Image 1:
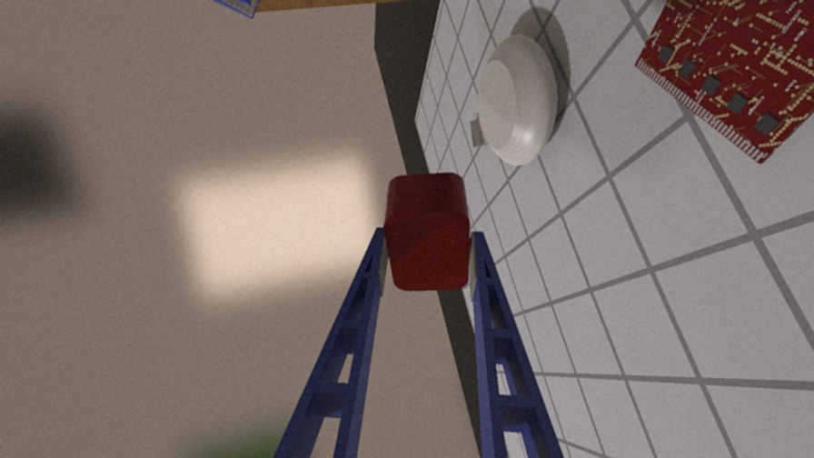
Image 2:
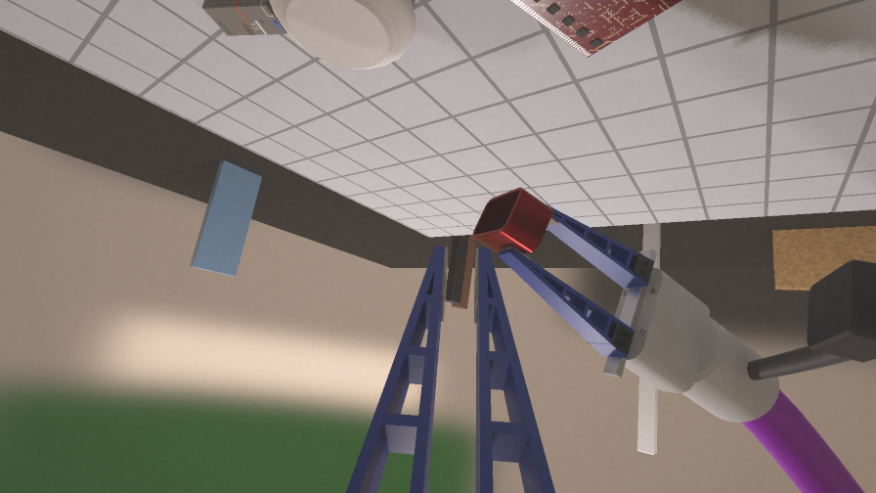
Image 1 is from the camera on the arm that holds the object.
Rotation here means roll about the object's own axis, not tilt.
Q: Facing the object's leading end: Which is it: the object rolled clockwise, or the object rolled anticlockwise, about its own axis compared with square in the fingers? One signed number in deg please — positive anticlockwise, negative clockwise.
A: -5
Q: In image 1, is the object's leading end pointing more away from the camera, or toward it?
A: Away
